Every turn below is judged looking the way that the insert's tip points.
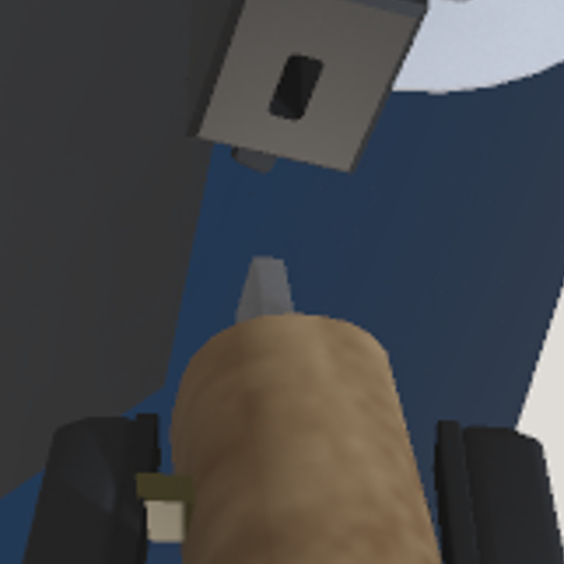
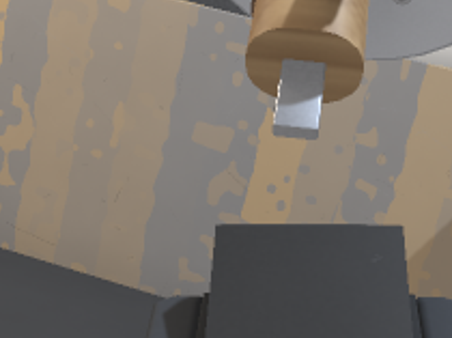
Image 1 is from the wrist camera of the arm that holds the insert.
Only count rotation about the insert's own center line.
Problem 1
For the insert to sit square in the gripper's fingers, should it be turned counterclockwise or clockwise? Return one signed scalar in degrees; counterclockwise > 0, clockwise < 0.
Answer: +13
